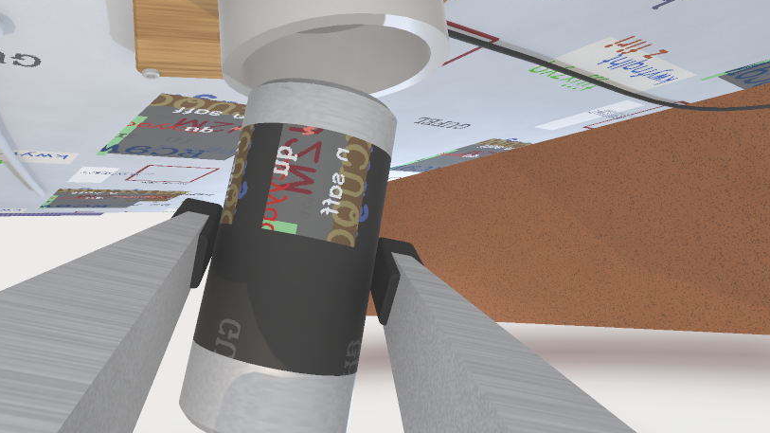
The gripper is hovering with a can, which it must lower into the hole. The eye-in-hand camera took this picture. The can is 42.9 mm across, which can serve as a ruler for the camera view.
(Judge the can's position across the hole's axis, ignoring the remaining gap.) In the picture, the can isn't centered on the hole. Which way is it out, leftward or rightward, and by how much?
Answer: Leftward, 4.2 mm

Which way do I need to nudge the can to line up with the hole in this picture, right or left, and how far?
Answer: Right, 4.2 mm

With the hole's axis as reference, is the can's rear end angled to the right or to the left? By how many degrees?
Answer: 16° left

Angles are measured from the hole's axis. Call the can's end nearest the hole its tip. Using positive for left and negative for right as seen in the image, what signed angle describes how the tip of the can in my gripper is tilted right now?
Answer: -16°

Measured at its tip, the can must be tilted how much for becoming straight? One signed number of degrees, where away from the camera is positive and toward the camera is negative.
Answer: -2°

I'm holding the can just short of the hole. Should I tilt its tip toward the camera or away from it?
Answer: Toward the camera.

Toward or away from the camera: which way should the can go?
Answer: Toward the camera

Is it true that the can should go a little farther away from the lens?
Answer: No
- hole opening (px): [335, 69]
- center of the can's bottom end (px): [323, 106]
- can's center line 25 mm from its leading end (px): [307, 190]
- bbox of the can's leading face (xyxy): [257, 78, 390, 129]
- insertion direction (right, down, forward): [-0.08, -0.98, 0.19]
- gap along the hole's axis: 7.7 mm
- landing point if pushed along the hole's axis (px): [321, 81]
